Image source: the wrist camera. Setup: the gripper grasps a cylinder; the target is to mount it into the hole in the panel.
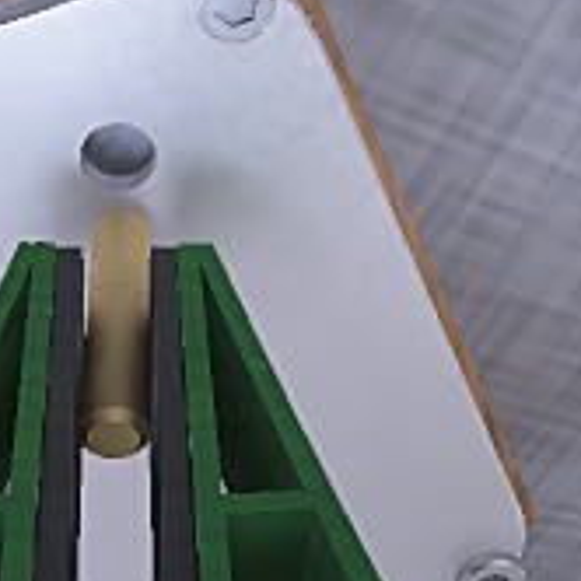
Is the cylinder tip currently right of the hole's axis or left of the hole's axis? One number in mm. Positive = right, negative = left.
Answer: +0.8

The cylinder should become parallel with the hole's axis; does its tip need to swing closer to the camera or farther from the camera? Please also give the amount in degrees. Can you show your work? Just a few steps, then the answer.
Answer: If it were straight, the cylinder would be seen about 23° from end-on
It's seen about 29° from end-on
Its tail end leans 29 - 23 = 6° farther from the camera, so its tip points closer to the camera
Answer: 6° farther

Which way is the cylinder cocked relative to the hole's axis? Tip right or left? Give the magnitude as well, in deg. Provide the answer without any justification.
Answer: 1° left

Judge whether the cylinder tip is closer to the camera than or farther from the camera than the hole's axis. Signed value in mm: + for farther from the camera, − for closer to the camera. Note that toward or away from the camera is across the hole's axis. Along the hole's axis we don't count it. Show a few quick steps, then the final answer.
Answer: Tip at [121, 229], hole at [118, 157]
Gap along the axis ≈ 2.1 mm
Pushed straight in, it lands at [122, 221]
Its miss has a component of 63.4 px farther from the camera
Scale that way ≈ 10.26 px/mm
Offset = 63.4 / 10.26 = 6.2 mm
Answer: +6.2
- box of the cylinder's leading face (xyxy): [102, 213, 141, 245]
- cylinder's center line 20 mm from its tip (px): [116, 357]
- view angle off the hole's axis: 20°
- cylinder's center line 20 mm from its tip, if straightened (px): [114, 331]
